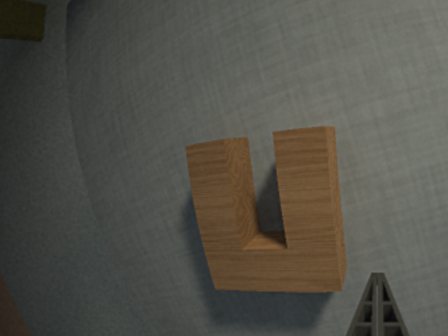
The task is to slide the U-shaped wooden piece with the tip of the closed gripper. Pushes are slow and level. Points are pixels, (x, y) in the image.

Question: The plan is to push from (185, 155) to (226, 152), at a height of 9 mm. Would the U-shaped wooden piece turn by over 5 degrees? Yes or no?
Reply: Yes
